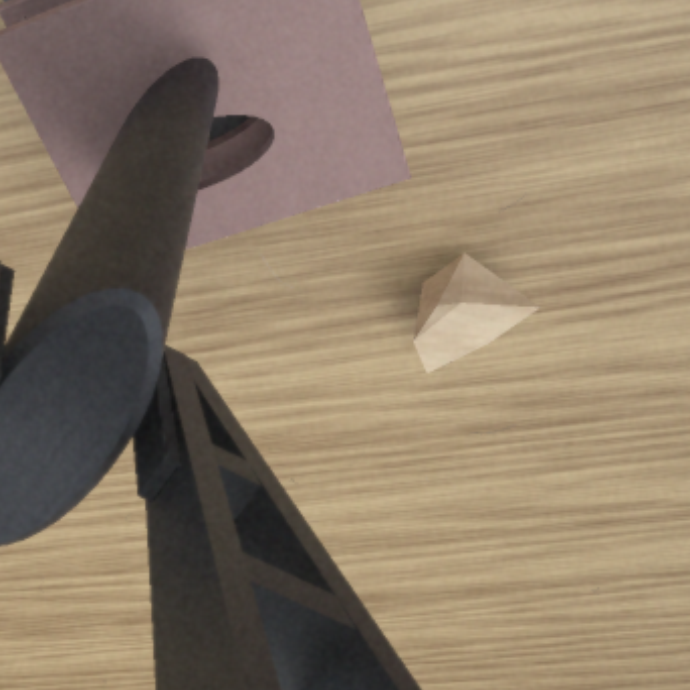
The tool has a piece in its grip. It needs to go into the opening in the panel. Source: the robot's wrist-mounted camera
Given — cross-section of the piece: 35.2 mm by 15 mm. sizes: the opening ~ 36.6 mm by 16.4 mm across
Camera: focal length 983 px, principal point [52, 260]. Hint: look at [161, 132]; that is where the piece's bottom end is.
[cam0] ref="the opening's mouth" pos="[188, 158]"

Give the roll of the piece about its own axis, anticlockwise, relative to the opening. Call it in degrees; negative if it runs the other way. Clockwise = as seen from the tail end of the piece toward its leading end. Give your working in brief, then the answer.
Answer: Across its leading end, its midline runs from [134, 116] to [187, 149]
Matched to the opening, that would run from [150, 103] to [171, 160]
So it's rolled about 37° anticlockwise
So: 37
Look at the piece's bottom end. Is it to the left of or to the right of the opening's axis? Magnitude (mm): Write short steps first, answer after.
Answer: Leading end at [161, 132], opening at [188, 158]
Gap along the axis ≈ 4.0 mm
Pushed straight in, it lands at [160, 122]
Its miss has a component of 26.1 px to the left
Scale that way ≈ 4.87 px/mm
Offset = 26.1 / 4.87 = 5.4 mm
So: Left, 5.4 mm
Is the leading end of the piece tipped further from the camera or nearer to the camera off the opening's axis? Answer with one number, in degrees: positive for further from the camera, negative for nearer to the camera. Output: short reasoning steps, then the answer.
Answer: Leading end at [161, 132]
50 mm back along its center line: [129, 216]
If it were straight, that would be at [166, 288]
The difference has a component of 66.7 px nearer to the camera
At about 5.05 px/mm, that's 66.7 / 5.05 = 13.2 mm
Its tail end leans asin(13.2 / 50) = 15° that way, so its leading end points further from the camera
So: 15
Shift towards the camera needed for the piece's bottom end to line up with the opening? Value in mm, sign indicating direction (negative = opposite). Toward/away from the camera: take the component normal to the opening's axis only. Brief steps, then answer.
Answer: Leading end at [161, 132], opening at [188, 158]
Gap along the axis ≈ 4.0 mm
Pushed straight in, it lands at [160, 122]
Its miss has a component of 37.8 px nearer to the camera
Scale that way ≈ 4.18 px/mm
Offset = 37.8 / 4.18 = 9.0 mm
So: -9.0
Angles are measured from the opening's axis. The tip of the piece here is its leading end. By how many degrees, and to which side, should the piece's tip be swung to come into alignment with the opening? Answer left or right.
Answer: 6 degrees, left
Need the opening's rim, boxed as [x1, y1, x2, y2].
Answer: [107, 115, 274, 199]
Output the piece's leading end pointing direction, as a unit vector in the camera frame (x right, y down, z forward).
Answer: [0.20, -0.38, 0.90]
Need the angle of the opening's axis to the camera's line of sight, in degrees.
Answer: 32°
